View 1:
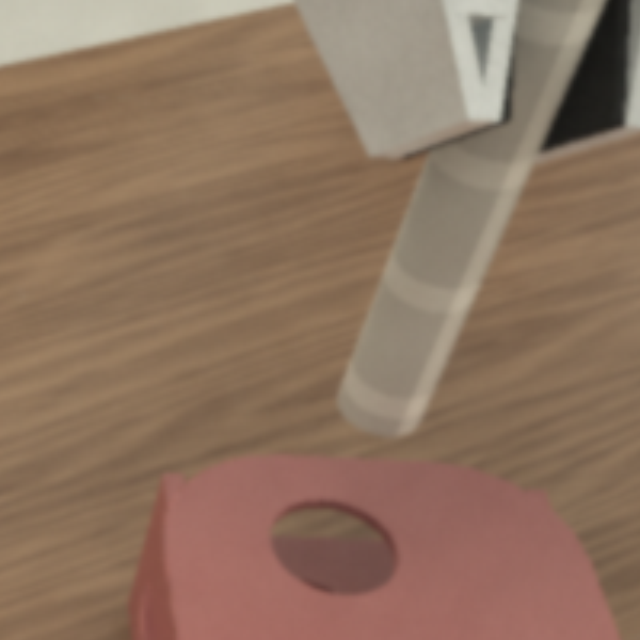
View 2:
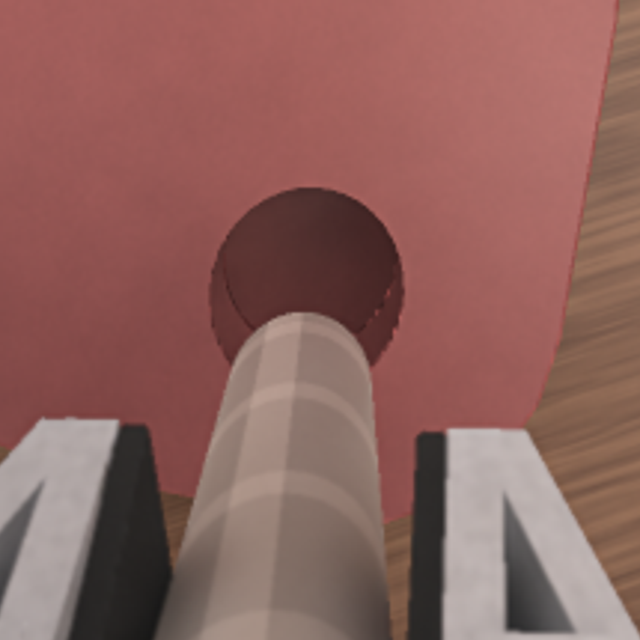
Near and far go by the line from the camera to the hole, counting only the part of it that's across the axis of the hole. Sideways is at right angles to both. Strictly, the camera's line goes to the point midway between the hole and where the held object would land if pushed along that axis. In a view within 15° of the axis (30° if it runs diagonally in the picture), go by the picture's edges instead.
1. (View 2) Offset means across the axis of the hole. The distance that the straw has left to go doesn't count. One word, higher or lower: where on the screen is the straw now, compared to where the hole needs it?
lower

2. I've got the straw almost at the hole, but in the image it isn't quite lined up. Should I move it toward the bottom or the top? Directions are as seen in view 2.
top

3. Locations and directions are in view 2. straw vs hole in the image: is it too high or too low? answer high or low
low
